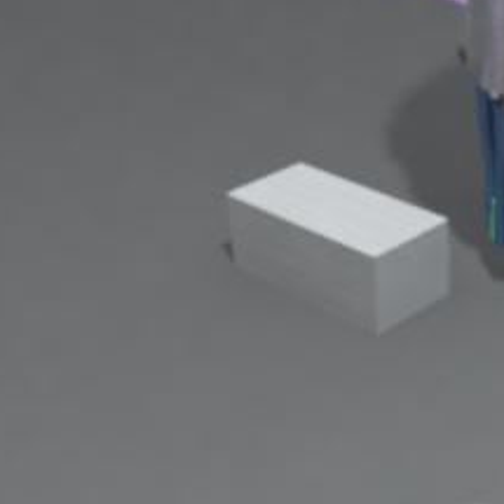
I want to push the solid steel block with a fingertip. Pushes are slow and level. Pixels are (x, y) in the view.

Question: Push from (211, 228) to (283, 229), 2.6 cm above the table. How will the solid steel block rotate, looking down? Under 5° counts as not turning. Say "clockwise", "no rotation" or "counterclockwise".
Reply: clockwise
